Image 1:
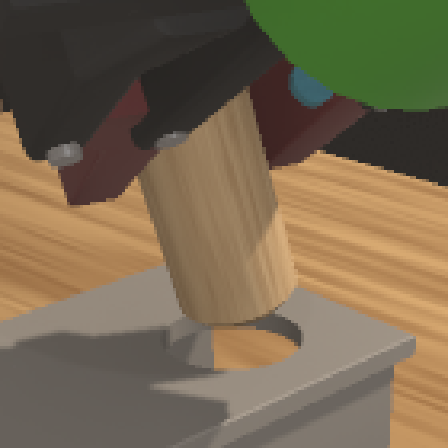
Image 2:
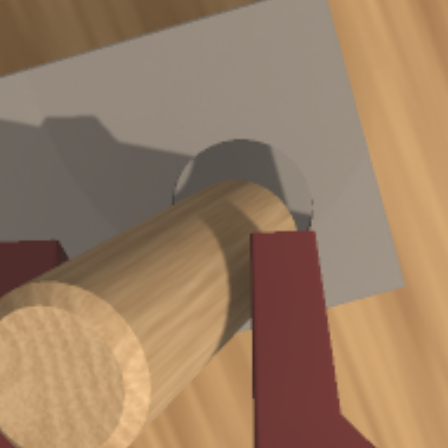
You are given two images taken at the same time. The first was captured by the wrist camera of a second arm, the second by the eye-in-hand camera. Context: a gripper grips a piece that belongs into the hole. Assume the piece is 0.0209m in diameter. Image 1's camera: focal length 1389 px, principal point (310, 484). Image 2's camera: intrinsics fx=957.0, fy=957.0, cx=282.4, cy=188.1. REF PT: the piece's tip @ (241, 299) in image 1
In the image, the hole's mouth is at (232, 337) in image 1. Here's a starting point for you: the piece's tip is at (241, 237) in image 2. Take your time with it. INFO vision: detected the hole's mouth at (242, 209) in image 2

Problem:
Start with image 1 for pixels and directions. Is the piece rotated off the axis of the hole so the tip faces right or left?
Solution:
Right
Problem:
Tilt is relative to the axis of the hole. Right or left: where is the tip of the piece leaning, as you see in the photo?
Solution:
right
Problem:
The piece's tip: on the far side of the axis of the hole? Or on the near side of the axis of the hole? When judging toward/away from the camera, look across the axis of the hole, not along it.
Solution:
Near side
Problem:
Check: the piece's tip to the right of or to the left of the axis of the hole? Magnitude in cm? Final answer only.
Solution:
Right, 0.2 cm
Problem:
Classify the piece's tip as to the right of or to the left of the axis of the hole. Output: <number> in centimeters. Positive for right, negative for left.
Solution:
0.2
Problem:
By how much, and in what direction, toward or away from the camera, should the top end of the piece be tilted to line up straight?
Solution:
7° away from the camera
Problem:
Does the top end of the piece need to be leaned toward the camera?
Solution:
No
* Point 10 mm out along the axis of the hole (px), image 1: (231, 285)
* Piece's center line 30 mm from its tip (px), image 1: (194, 143)
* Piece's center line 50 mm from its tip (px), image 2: (117, 332)
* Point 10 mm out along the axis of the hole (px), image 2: (239, 221)
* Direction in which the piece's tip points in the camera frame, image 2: [0.26, -0.18, 0.95]
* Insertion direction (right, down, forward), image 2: [0.00, -0.18, 0.98]
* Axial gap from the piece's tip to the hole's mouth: 0.9 cm
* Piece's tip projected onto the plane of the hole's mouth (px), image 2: (243, 226)
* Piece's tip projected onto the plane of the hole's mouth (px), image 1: (241, 344)
